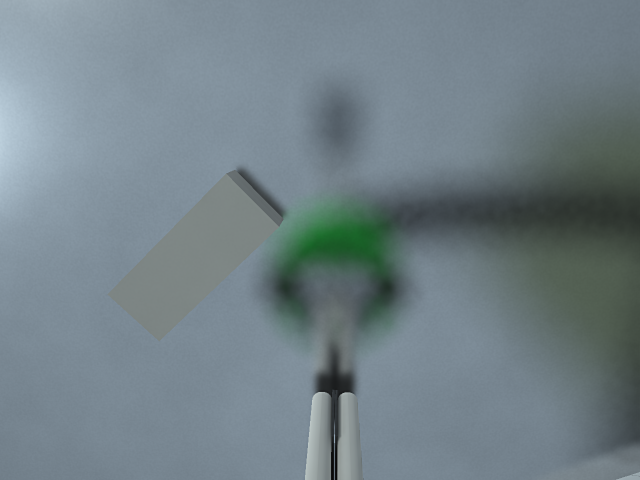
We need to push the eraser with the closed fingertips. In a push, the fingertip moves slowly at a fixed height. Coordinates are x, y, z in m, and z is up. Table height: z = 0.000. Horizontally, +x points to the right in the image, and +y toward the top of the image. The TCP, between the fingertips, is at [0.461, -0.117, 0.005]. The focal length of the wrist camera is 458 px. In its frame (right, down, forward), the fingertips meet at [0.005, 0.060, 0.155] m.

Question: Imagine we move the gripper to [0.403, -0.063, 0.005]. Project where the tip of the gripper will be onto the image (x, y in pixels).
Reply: [151, 264]

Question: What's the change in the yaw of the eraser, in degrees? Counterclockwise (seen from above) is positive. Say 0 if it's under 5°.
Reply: -51
